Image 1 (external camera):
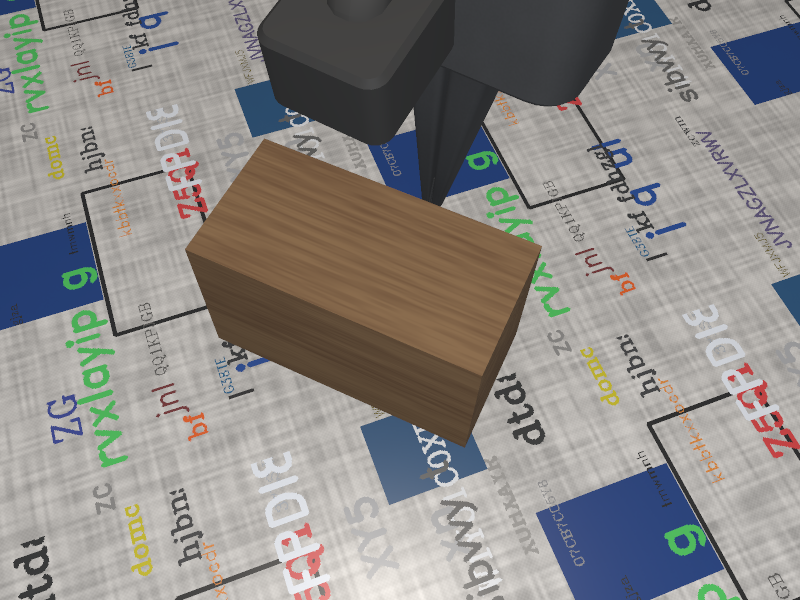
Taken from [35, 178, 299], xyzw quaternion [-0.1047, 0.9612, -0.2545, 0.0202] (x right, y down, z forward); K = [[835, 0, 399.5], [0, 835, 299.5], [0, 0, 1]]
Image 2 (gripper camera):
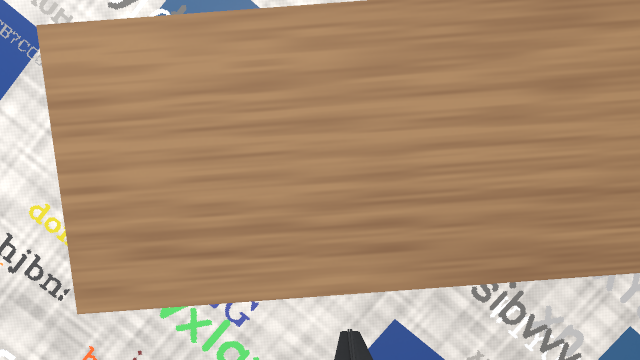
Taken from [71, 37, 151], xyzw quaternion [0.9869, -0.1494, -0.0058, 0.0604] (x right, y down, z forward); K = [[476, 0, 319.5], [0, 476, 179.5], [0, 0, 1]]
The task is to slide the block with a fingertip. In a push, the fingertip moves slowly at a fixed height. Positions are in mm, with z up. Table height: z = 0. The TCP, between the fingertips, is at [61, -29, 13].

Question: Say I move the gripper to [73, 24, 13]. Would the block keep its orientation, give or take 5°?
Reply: Yes
